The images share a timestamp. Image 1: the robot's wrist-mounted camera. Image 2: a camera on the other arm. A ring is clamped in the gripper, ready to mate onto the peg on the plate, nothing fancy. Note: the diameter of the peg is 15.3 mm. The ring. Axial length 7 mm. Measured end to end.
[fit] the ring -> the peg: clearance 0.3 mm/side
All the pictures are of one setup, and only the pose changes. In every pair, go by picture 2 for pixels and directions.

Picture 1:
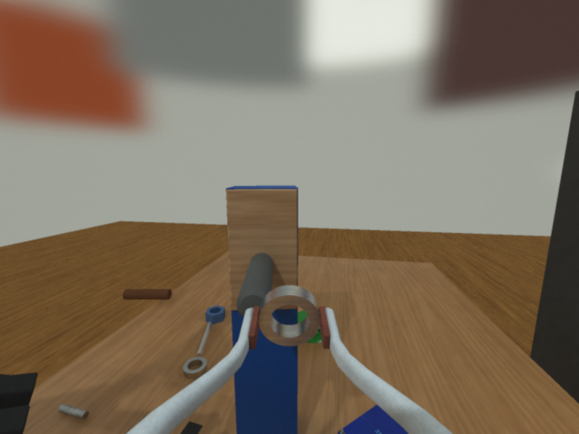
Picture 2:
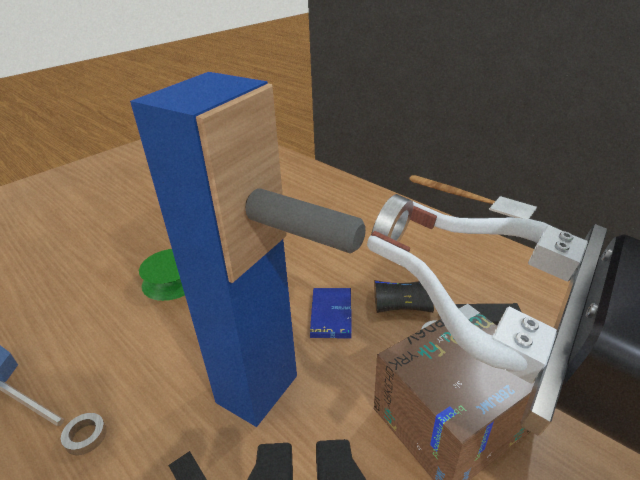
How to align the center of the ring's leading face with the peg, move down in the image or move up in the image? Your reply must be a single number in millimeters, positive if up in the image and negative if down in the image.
-9.8
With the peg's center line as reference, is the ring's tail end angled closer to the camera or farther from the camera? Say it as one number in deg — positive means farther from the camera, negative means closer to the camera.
+3
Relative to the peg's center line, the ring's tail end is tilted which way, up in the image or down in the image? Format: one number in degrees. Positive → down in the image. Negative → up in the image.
+8
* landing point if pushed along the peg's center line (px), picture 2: [376, 218]
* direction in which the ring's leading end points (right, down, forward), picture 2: [-0.82, -0.42, 0.38]

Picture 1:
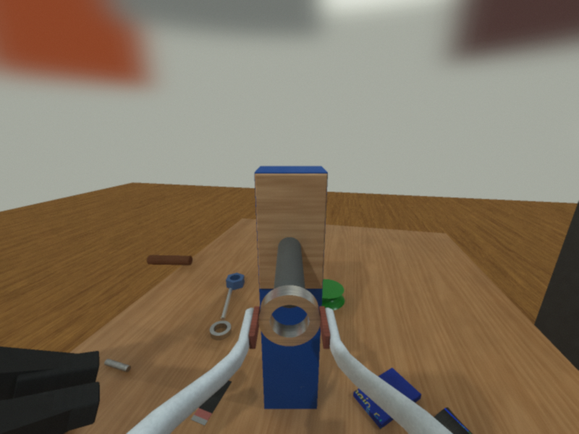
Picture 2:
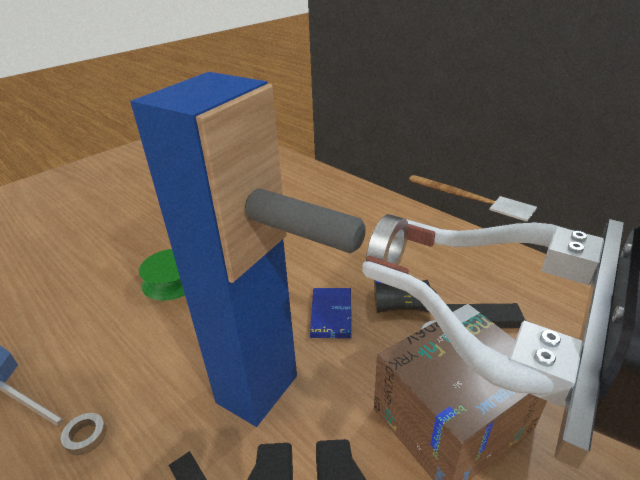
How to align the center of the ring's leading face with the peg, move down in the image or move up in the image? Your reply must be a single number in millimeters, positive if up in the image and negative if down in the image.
0.0
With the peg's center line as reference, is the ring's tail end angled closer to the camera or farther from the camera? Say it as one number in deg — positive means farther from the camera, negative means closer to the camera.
0
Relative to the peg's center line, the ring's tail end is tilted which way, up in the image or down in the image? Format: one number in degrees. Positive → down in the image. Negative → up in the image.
0
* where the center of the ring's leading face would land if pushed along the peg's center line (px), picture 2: [359, 237]
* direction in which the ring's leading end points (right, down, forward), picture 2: [-0.85, -0.29, 0.44]

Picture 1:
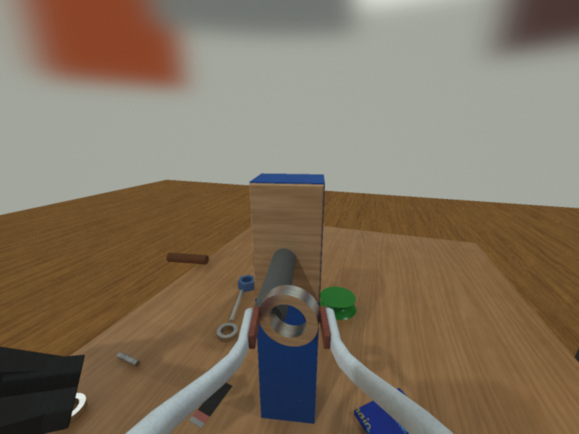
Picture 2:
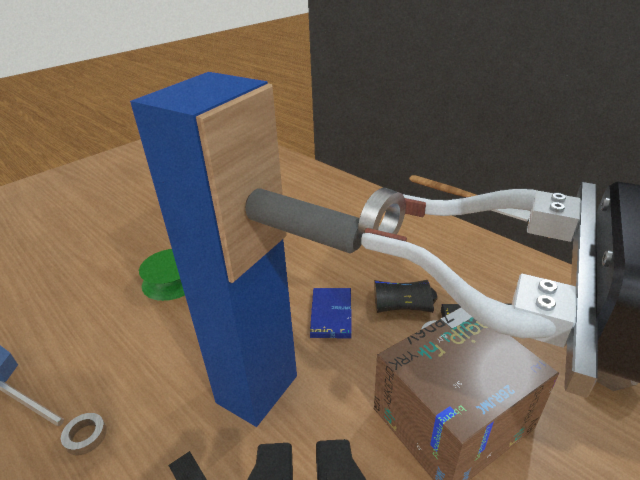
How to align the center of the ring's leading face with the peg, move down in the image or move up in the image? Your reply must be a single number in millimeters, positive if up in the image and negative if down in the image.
-10.3
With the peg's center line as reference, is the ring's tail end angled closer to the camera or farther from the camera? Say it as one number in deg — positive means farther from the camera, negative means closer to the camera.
-7
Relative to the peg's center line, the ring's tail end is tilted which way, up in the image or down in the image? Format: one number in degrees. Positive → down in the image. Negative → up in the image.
+5
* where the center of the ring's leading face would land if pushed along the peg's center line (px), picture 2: [371, 214]
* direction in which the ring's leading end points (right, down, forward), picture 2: [-0.76, -0.36, 0.54]
